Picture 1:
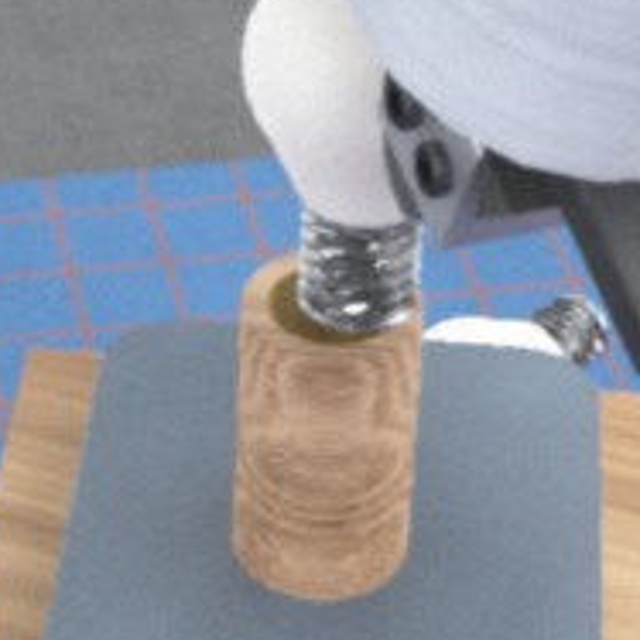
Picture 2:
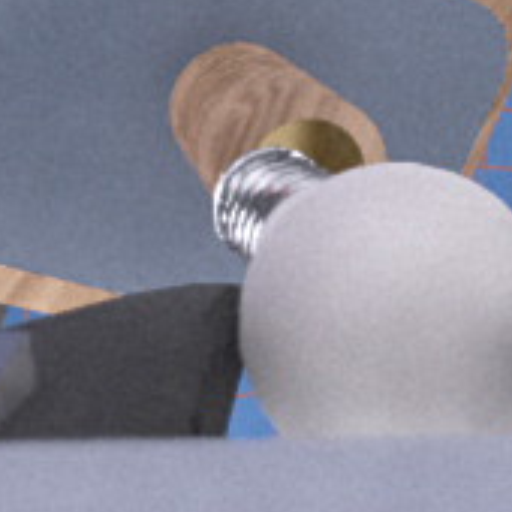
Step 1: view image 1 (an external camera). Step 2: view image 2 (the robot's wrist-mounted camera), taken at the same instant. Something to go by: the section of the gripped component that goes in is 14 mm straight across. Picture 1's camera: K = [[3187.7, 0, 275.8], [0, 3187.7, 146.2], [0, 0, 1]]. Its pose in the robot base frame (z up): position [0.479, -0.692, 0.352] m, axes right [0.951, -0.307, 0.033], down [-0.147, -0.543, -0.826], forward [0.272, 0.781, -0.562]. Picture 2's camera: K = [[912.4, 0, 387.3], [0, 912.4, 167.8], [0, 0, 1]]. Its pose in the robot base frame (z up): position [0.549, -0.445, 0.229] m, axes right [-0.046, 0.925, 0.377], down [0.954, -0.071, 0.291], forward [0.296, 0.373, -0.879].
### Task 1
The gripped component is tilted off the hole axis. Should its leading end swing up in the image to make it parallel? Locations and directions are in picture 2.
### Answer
no
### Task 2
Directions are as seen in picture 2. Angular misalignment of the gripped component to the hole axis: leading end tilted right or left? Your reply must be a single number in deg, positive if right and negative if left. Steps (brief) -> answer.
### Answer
Leading end at (265, 199)
30 mm back along its center line: (392, 315)
If it were straight, that would be at (354, 308)
The difference has a component of 40.7 px right
At about 10.6 px/mm, that's 40.7 / 10.6 = 3.8 mm
Its back end leans asin(3.8 / 30) = 7° that way, so its leading end points left
Answer: -7
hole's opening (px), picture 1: (332, 304)
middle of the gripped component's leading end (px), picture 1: (357, 305)
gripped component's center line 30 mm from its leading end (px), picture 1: (370, 68)
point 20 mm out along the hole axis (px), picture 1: (340, 163)
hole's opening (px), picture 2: (307, 179)
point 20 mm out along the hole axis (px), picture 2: (364, 236)
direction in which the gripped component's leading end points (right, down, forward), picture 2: [-0.49, -0.32, 0.81]
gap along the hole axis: 4.4 mm
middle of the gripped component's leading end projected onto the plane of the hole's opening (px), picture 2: (256, 187)
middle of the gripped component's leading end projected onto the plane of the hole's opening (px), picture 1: (355, 335)
